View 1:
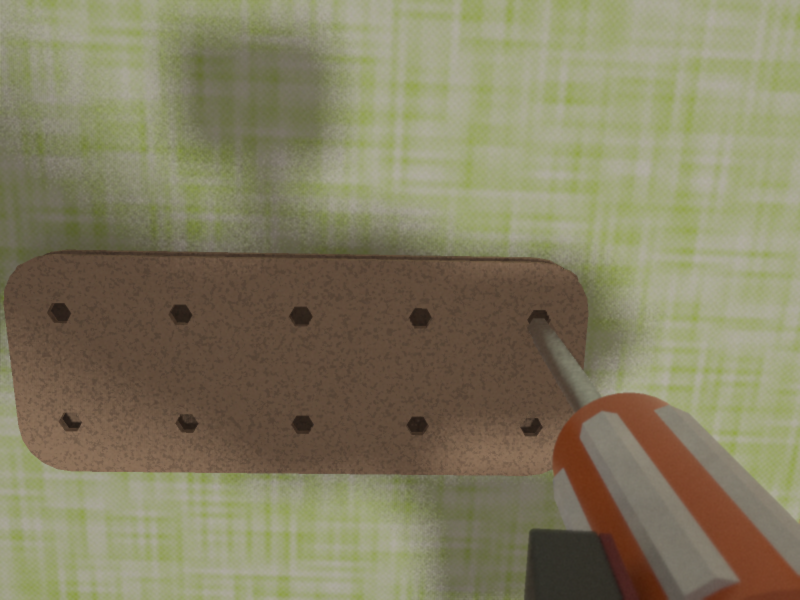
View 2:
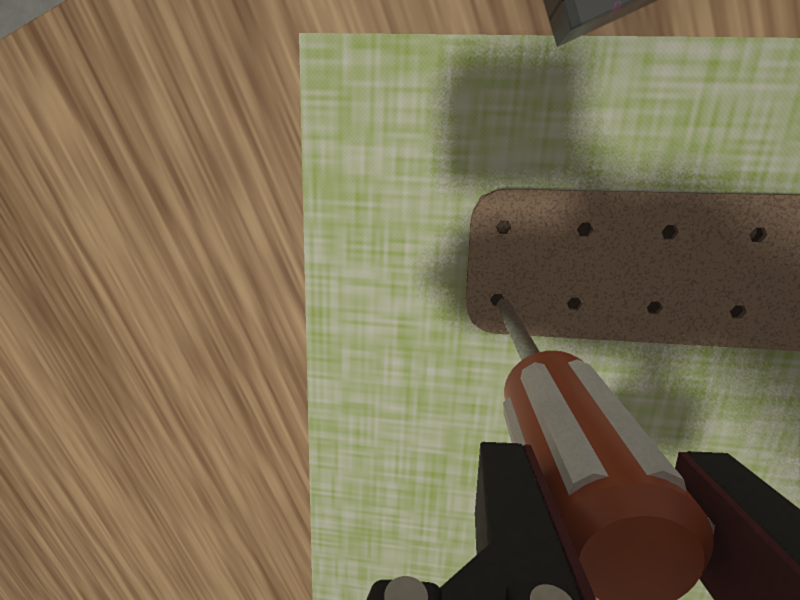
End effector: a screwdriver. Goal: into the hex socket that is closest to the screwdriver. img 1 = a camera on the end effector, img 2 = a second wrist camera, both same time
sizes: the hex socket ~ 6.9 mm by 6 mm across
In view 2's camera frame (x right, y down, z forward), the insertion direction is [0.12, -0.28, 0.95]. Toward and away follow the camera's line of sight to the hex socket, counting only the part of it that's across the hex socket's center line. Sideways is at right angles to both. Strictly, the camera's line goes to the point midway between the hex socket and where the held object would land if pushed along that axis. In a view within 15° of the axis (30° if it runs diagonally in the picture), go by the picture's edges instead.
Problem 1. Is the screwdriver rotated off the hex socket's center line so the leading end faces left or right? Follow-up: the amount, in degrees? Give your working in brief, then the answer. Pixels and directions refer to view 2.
Leading end at [503, 304]
50 mm back along its center line: [526, 348]
If it were straight, that would be at [521, 348]
The difference has a component of 5.0 px right
At about 3.12 px/mm, that's 5.0 / 3.12 = 1.6 mm
Its tail end leans asin(1.6 / 50) = 2° that way, so its leading end points left
Final answer: 2° left

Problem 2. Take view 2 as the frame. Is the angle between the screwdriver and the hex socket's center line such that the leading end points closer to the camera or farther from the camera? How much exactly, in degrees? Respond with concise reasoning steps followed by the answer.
If it were straight, the screwdriver would be seen about 18° from end-on
It's seen about 19° from end-on
Its tail end leans 19 - 18 = 1° farther from the camera, so its leading end points closer to the camera
Final answer: 1° closer

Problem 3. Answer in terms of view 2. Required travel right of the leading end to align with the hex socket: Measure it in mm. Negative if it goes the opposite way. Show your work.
Leading end at [503, 304], hex socket at [497, 300]
Gap along the axis ≈ 7.2 mm
Pushed straight in, it lands at [501, 299]
Its miss has a component of 4.0 px right
Scale that way ≈ 2.23 px/mm
Offset = 4.0 / 2.23 = 1.8 mm
Final answer: -1.8
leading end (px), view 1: [537, 327]
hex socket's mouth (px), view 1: [539, 320]
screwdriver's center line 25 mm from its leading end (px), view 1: [556, 356]
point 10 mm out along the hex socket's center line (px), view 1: [546, 329]
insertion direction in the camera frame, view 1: [-0.02, -0.24, 0.97]
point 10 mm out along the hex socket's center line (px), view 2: [499, 306]
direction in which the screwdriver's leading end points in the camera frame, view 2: [0.08, -0.28, 0.96]
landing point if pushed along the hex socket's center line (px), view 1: [532, 320]
